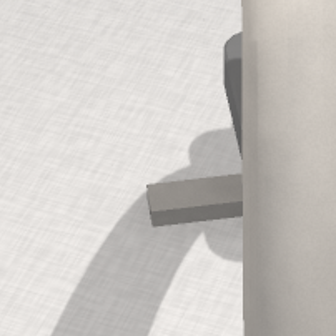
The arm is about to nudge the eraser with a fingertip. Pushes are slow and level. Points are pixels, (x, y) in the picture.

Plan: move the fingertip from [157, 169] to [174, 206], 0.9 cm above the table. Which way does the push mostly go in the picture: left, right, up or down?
down

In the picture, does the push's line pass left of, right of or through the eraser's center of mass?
Left of it

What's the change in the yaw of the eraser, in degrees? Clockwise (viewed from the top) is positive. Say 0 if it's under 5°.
-37
